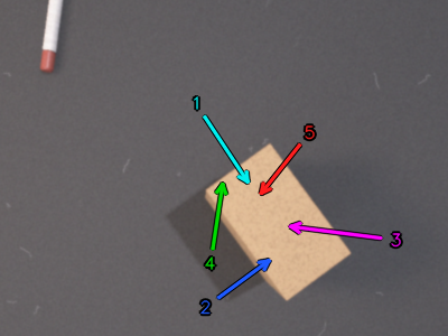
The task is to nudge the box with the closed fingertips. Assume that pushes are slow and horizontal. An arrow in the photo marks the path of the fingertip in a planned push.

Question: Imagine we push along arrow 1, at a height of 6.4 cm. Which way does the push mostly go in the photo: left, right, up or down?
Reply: down

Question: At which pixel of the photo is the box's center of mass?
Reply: [267, 221]

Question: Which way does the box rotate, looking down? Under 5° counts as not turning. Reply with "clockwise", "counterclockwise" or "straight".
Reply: straight
